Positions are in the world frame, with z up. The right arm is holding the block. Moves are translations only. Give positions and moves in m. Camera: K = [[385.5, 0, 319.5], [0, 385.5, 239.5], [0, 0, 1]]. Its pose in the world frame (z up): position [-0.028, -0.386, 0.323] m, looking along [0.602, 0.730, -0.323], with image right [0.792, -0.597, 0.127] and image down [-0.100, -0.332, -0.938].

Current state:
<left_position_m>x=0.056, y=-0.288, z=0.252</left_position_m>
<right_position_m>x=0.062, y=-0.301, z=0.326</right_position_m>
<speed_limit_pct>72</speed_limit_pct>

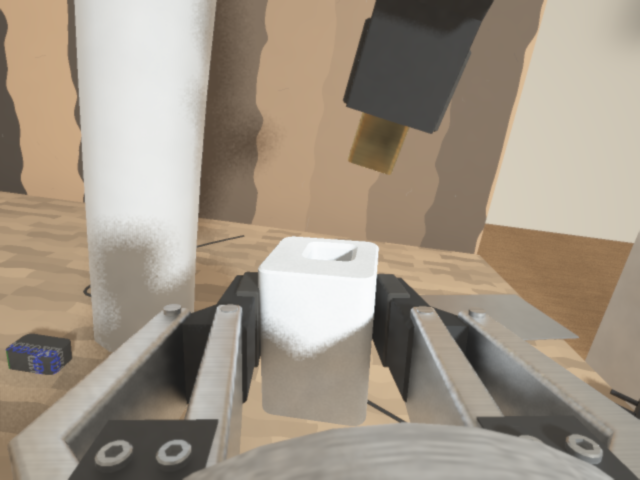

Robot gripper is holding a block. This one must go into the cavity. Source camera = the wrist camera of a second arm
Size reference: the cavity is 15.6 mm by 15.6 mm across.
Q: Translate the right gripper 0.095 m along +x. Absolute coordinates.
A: x=0.157, y=-0.301, z=0.326
